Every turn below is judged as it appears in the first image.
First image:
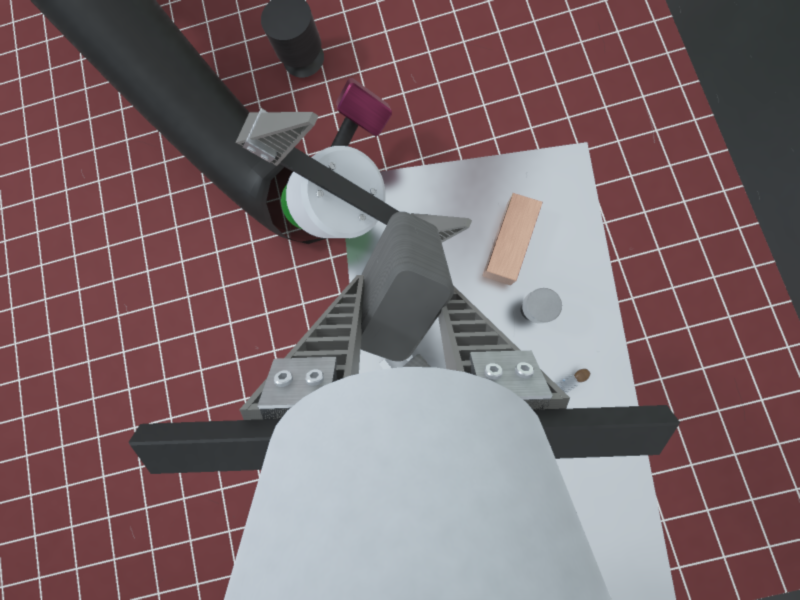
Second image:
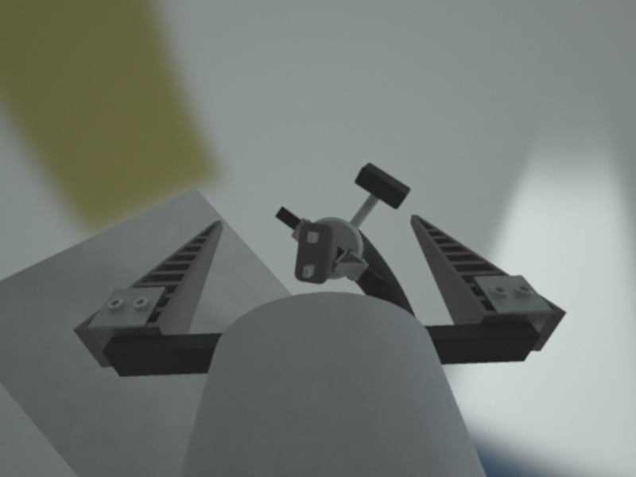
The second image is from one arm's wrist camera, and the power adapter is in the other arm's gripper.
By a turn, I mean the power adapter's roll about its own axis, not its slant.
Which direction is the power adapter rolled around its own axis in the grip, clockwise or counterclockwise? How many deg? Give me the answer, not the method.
27.9° clockwise
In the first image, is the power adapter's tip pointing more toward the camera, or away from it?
away
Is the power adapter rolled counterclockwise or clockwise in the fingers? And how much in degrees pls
27.9° clockwise
